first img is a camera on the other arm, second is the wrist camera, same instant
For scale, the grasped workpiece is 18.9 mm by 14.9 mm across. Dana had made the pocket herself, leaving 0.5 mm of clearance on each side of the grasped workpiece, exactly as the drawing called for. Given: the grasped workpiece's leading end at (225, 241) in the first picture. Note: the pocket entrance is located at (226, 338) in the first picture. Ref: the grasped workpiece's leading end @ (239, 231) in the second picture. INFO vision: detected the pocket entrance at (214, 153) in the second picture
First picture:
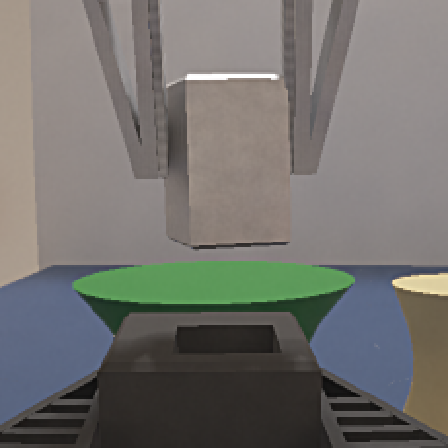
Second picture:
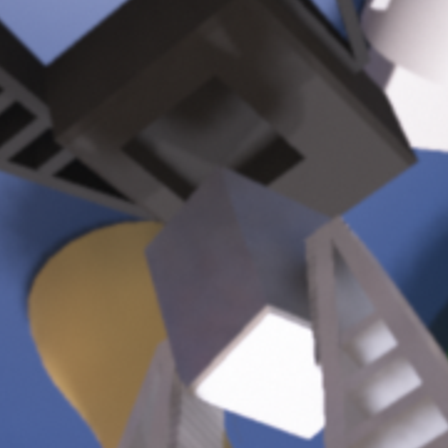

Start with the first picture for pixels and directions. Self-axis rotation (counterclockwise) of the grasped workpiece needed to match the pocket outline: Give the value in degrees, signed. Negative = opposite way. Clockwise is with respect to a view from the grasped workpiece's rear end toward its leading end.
-13
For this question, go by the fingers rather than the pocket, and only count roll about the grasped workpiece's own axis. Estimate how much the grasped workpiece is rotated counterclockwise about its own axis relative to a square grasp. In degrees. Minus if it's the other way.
14
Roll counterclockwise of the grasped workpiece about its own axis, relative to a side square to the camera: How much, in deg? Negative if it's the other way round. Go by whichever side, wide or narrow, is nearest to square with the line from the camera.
14
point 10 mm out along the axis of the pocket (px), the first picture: (226, 274)
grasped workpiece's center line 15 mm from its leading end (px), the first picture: (222, 143)
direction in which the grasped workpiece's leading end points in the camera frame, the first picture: [0.03, 0.98, 0.21]
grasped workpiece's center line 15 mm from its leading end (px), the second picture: (269, 317)
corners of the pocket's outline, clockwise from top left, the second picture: (118, 148), (215, 74), (306, 158), (213, 225)
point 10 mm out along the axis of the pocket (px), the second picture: (230, 204)
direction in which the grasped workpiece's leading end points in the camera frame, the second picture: [-0.21, -0.68, 0.70]
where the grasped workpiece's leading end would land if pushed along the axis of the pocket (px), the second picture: (214, 153)
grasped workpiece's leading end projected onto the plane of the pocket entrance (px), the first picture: (225, 338)
